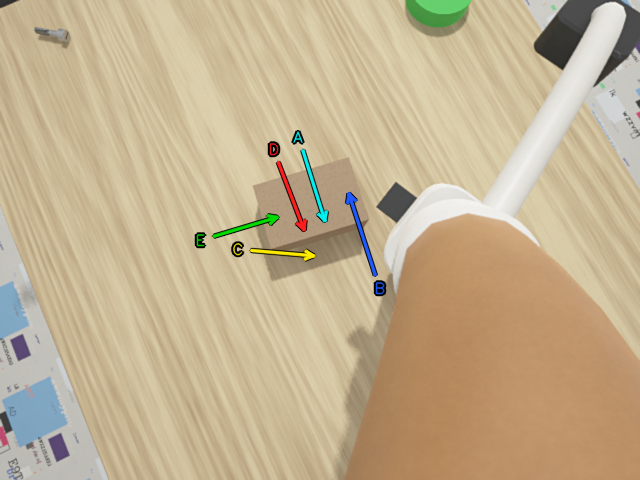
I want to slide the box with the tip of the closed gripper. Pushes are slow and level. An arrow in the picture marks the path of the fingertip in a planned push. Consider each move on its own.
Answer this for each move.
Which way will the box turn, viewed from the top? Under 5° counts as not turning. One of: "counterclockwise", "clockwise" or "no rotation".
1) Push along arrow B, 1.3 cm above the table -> counterclockwise
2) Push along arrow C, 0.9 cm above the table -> counterclockwise
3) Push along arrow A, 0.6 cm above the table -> clockwise
